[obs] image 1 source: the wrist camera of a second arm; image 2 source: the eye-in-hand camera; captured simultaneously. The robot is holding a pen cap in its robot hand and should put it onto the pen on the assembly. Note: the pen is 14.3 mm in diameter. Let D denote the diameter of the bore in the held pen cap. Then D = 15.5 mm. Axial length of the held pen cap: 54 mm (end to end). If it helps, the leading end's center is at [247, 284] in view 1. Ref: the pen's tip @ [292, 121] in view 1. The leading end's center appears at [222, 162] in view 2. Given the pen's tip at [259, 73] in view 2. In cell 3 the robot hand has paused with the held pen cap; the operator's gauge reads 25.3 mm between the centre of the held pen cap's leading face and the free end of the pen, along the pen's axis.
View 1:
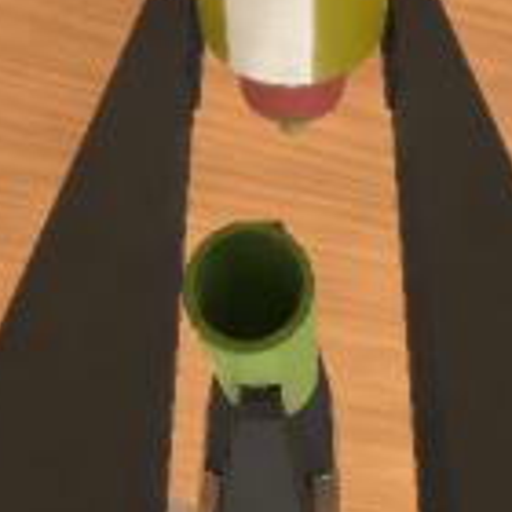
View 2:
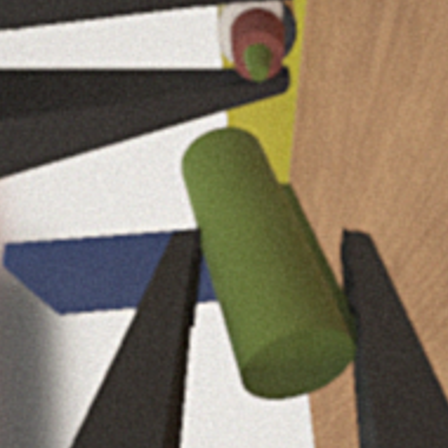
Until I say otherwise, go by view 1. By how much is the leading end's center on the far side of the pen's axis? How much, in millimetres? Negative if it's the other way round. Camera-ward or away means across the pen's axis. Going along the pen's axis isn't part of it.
-8.5

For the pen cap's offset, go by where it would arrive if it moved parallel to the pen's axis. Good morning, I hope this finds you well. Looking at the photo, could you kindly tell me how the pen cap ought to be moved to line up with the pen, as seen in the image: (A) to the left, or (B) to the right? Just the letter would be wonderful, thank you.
B

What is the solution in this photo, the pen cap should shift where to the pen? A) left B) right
B

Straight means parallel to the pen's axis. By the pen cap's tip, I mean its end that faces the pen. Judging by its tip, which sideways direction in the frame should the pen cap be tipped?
Right

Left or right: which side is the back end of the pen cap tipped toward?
Right

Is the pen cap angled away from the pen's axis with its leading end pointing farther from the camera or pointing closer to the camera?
Closer

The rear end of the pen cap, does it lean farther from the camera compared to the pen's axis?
Yes
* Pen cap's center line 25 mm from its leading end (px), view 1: [259, 328]
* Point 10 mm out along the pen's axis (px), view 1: [292, 167]
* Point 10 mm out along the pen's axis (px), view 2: [260, 96]
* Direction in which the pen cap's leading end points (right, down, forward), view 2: [-0.26, -0.69, 0.67]
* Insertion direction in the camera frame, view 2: [-0.03, -0.74, 0.67]
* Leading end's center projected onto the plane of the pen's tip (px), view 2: [223, 96]
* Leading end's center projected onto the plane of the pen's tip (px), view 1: [241, 178]

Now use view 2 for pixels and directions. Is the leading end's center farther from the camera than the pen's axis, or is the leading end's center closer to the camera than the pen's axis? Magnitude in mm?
6.4 mm farther

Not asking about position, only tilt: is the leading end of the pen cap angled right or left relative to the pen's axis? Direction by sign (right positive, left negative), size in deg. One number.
-13

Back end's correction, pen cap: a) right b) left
b
